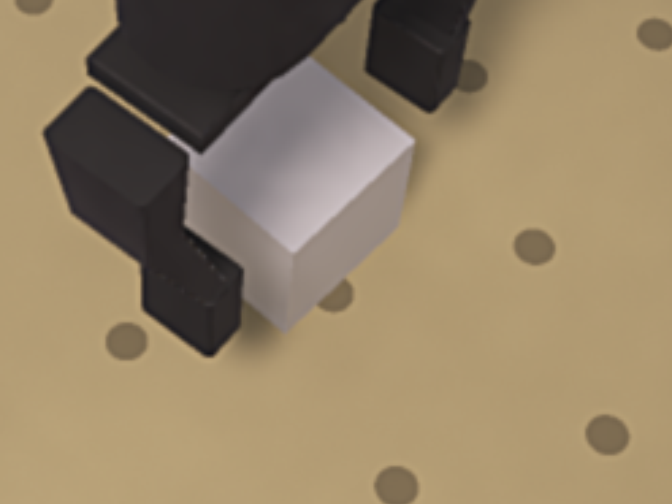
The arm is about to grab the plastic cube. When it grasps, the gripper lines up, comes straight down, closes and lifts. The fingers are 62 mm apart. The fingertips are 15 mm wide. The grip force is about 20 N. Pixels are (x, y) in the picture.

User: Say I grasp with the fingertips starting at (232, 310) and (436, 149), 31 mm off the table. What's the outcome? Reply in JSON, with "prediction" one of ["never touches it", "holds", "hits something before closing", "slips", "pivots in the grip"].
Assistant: {"prediction": "holds"}
